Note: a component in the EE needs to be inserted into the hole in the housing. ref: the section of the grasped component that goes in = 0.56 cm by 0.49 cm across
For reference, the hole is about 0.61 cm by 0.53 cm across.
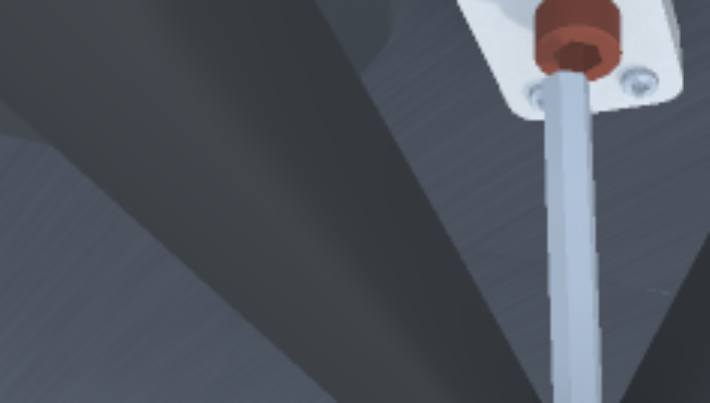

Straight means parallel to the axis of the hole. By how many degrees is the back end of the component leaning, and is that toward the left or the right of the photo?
2°, toward the right.
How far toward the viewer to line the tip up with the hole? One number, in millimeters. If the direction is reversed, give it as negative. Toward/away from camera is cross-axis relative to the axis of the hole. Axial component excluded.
0.3
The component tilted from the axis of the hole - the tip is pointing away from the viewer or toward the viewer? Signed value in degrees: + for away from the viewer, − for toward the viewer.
-16
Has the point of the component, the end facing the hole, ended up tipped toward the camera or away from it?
Toward the camera
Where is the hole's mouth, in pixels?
[577, 57]
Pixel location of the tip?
[566, 78]
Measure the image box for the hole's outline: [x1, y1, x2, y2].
[553, 41, 602, 72]
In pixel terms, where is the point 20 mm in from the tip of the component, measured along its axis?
[571, 235]
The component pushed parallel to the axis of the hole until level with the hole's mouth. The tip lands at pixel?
[566, 59]
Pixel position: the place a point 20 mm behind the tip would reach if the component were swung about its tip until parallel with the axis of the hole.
[566, 213]
